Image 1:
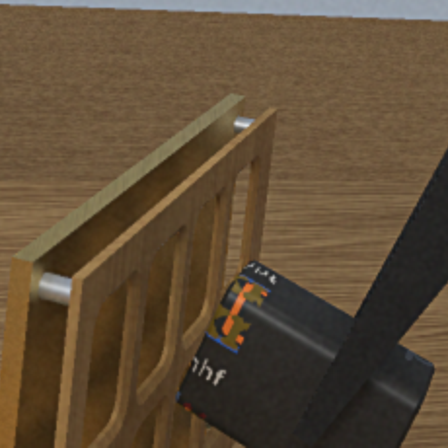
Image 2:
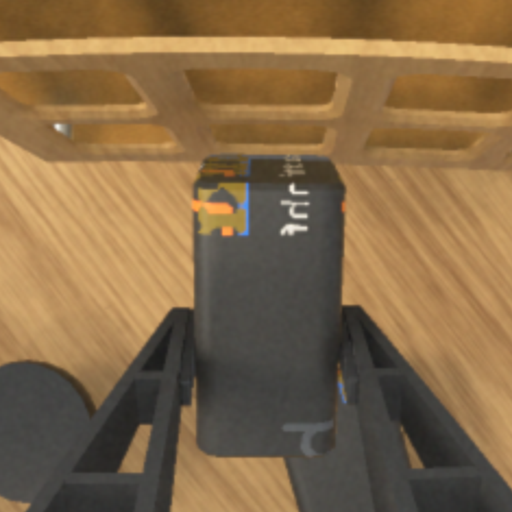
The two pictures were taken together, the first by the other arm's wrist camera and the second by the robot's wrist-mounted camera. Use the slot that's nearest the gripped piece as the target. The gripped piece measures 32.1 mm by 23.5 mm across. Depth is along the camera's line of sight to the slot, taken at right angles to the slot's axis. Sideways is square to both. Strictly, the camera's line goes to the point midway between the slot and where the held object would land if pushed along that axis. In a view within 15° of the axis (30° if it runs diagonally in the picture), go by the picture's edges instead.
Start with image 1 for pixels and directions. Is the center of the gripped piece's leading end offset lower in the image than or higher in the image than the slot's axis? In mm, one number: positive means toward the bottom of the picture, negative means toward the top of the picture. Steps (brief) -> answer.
Leading end at (213, 328), slot at (162, 313)
Gap along the axis ≈ 11.7 mm
Pushed straight in, it lands at (164, 315)
Its miss has a component of 2.0 px toward the bottom of the picture
Scale that way ≈ 4.54 px/mm
Offset = 2.0 / 4.54 = 0.4 mm
Answer: 0.4
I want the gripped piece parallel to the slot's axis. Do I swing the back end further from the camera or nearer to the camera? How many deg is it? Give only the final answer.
7° nearer
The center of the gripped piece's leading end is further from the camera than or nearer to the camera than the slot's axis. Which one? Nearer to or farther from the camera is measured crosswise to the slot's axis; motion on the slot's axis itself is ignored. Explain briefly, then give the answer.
Image 1: leading end at (213, 328), slot at (162, 313)
Image 2: leading end at (268, 167), slot at (261, 97)
Let g be the gap along the axis, d the offset away from image 1's camera, and s the offset downward in image 1
s ≈ 0.4 mm
In image 1 it looks 11.8 mm out along the axis: 0.97 g + 0.25 d = 11.8
In image 2 it looks 1.4 mm across the axis (right is positive): 0.93 d - 0.37 s = 1.4
Solving: g = 11.7 mm, d = 1.7 mm
Answer: further
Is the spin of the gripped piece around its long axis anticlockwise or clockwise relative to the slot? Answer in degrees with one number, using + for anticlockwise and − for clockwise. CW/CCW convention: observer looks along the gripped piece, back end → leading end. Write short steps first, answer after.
Across its leading end, its midline runs from (186, 384) to (240, 271)
Matched to the slot, that would run from (187, 383) to (240, 272)
So it's rolled about 2° clockwise
Answer: -2
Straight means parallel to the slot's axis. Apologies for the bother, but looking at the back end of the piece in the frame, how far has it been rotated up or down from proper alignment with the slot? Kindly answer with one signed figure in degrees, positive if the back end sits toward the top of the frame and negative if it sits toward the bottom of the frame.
-16°
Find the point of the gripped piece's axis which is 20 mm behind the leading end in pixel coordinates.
(292, 376)
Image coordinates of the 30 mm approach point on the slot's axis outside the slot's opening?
(291, 347)
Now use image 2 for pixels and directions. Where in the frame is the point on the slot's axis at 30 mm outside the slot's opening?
(257, 277)
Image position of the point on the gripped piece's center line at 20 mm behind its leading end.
(267, 282)
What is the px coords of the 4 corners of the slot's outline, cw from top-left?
(176, 71), (340, 74), (330, 118), (198, 116)
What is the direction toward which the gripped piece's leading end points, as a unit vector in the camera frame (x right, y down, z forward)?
[0.01, -0.94, -0.33]
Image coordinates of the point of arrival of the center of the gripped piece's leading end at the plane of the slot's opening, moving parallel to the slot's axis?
(270, 98)
